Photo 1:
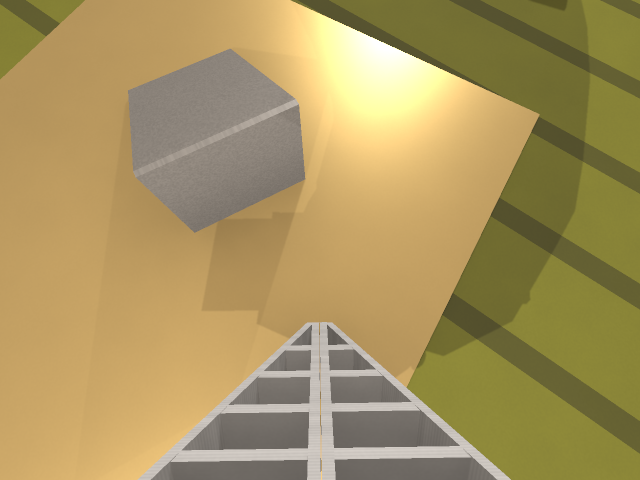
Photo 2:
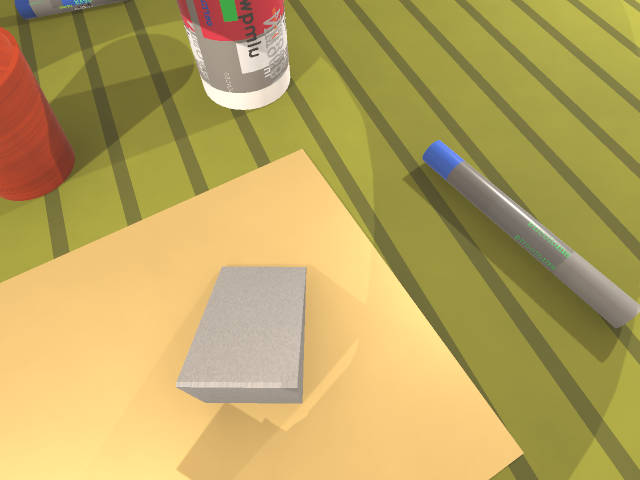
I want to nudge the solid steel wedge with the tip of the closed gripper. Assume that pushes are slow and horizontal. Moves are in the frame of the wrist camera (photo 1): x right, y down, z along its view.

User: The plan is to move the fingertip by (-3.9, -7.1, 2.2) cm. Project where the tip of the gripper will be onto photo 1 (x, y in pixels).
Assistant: (219, 140)

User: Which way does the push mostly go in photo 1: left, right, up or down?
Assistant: up

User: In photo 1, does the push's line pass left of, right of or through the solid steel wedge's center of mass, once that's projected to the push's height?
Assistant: Through it

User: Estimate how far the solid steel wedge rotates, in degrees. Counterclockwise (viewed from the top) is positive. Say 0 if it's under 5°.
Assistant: 0

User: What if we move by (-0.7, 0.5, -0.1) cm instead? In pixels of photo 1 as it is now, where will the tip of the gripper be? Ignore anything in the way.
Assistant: (296, 356)

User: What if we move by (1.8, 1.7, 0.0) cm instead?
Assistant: (375, 392)
